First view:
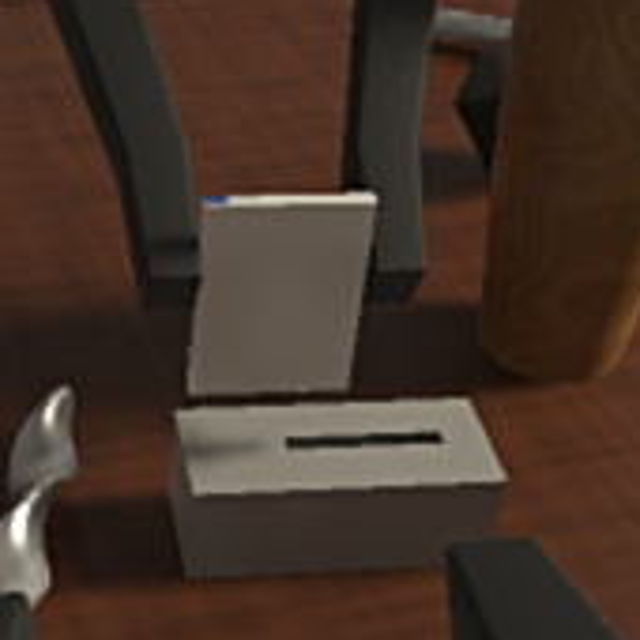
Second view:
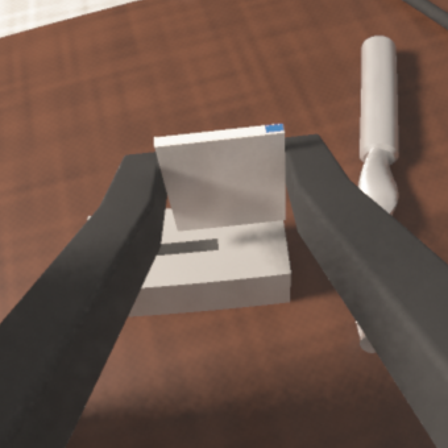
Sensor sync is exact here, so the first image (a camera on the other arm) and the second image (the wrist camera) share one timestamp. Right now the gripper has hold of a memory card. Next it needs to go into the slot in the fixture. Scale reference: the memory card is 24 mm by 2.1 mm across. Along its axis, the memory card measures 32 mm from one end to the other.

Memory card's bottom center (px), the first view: [267, 388]
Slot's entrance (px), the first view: [364, 440]
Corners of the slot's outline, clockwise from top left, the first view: [283, 437], [439, 430], [445, 443], [287, 450]
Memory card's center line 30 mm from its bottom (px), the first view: [288, 212]
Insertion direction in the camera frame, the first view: [-0.04, 0.78, 0.63]
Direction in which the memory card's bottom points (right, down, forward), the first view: [-0.04, 0.78, 0.63]
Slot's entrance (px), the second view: [165, 249]
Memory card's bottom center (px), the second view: [231, 222]
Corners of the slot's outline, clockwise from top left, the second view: [114, 247], [218, 238], [218, 250], [114, 259]
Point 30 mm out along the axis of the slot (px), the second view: [143, 179]
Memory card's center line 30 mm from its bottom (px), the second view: [219, 141]
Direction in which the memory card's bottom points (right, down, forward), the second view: [0.13, 0.65, 0.75]
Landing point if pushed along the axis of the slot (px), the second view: [233, 244]
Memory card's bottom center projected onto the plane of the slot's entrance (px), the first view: [261, 442]
